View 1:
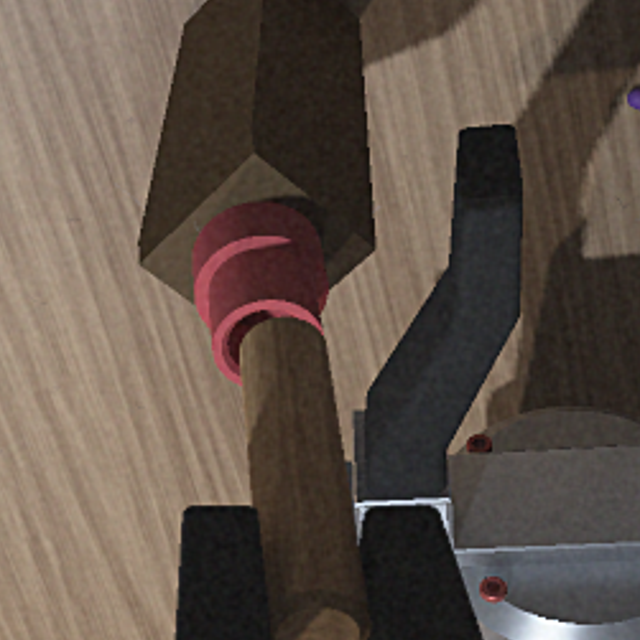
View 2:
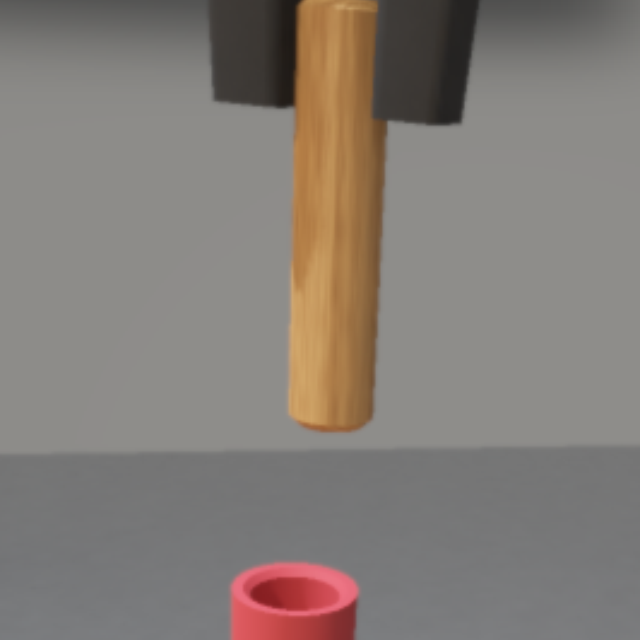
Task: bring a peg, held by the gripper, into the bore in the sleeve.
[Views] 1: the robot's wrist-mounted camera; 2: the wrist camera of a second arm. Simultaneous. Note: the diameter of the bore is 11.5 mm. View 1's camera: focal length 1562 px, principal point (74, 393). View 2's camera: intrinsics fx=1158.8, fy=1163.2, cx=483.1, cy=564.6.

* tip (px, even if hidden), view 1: (282, 346)
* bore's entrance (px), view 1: (268, 346)
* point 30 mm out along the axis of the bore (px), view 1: (285, 484)
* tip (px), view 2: (331, 423)
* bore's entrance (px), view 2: (295, 588)
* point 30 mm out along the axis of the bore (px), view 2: (303, 357)
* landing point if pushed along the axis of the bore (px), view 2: (325, 551)
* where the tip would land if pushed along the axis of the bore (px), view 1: (271, 268)
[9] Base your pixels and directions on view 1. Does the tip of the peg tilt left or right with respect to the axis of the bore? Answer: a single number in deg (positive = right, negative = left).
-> +1
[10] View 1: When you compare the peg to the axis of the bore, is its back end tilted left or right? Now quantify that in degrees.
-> left, 1 degree
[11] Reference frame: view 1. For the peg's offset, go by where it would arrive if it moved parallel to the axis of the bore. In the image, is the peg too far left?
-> No
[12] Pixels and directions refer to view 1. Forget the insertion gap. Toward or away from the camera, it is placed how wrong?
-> Too much toward the camera
